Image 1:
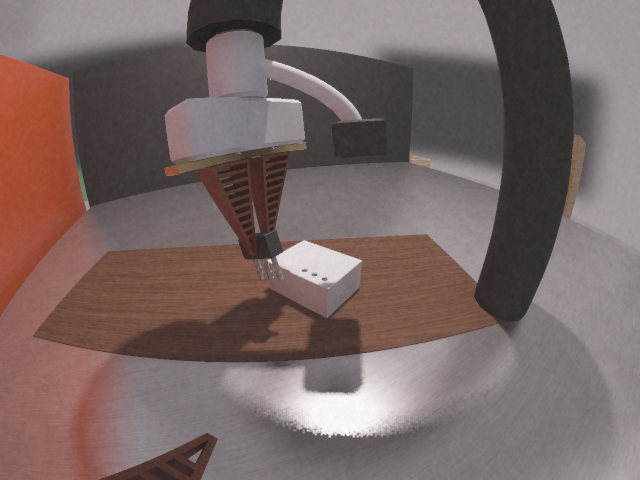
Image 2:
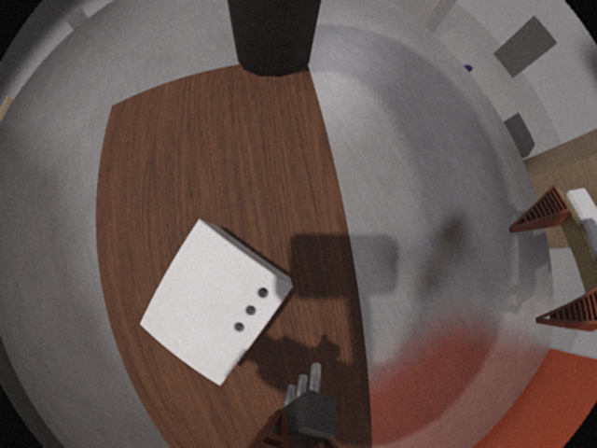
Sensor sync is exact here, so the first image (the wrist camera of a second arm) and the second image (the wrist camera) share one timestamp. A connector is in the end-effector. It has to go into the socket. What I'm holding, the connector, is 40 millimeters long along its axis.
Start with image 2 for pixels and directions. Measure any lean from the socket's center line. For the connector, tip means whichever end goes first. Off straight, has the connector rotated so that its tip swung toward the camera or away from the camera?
Toward the camera
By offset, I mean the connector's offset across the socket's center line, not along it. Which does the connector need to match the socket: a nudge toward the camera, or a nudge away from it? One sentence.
It needs a nudge toward the camera.
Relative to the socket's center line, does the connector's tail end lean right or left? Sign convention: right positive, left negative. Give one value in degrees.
-10.3
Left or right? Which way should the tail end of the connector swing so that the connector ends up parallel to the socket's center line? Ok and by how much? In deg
10.3° right
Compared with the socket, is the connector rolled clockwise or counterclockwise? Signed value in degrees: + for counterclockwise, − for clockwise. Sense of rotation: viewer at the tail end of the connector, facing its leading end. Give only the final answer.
2.9
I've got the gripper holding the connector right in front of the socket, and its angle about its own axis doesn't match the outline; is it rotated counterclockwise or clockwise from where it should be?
It's rotated 2.9° counterclockwise from where it should be.
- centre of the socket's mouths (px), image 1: (314, 274)
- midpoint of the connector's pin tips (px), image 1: (271, 278)
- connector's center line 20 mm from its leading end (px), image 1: (263, 257)
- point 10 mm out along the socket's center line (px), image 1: (314, 265)
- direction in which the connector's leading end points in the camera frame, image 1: [0.28, 0.93, 0.23]
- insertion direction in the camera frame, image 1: [0.00, 0.89, 0.45]
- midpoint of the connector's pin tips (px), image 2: (303, 377)
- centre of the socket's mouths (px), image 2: (250, 310)
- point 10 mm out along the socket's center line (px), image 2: (247, 316)
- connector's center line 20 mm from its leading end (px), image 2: (298, 407)
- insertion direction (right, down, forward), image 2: [-0.10, 0.12, 0.99]
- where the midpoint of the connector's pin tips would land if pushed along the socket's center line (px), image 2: (301, 366)
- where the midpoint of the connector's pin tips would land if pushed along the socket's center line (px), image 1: (272, 289)
